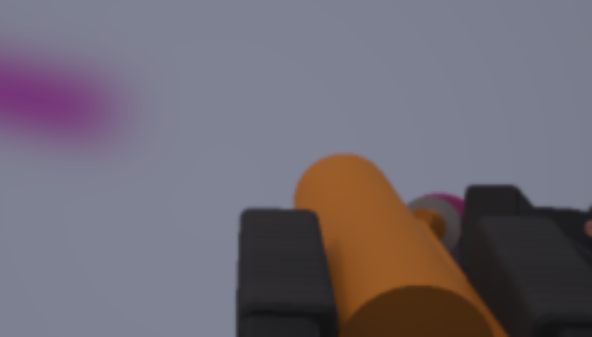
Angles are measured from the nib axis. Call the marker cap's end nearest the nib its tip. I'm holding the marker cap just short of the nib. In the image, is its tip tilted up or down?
Up
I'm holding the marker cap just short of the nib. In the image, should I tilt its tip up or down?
Down
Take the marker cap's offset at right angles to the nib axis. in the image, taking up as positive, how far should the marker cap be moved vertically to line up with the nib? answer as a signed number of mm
-2 mm
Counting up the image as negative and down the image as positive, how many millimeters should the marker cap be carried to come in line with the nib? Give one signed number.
+2 mm
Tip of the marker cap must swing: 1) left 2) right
2
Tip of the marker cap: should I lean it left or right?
Right.
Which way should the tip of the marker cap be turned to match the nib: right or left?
Right
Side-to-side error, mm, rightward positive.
-10 mm
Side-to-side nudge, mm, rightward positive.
10 mm
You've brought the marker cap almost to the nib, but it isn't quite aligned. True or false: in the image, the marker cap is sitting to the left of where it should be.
True
